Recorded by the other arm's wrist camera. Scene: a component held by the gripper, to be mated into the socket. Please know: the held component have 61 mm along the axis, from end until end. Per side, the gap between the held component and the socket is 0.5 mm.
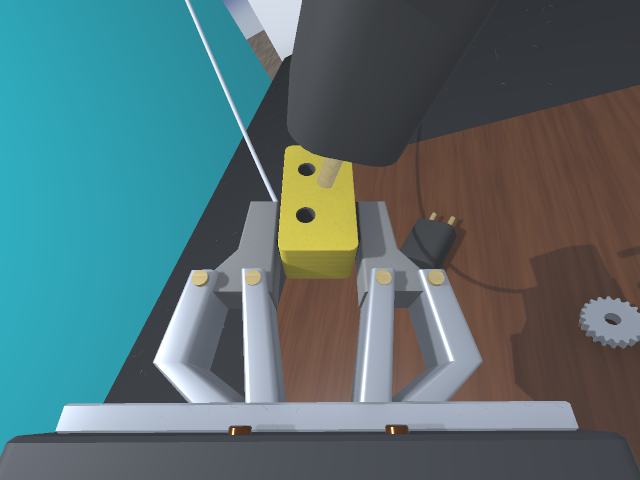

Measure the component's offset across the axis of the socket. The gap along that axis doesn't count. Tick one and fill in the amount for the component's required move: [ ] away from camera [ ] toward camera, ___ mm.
Away from camera, 0.7 mm
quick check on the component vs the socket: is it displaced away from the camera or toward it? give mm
toward the camera, 0.7 mm
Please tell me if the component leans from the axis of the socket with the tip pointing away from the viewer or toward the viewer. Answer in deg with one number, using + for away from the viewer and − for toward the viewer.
-2
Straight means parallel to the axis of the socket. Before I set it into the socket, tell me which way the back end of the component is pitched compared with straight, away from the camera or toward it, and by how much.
Away from the camera by 2°
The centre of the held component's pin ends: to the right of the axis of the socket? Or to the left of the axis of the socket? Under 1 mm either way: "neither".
right
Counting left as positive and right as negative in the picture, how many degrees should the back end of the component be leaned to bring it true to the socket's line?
15°
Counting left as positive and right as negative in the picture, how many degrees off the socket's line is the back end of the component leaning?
-15°
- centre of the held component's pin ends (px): [323, 158]
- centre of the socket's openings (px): [306, 191]
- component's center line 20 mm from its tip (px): [347, 93]
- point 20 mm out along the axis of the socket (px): [303, 142]
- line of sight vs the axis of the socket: 40°
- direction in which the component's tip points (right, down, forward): [-0.26, 0.53, 0.80]
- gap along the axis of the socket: 14.6 mm
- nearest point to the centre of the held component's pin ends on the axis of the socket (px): [304, 157]
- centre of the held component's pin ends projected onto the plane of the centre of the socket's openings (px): [322, 192]
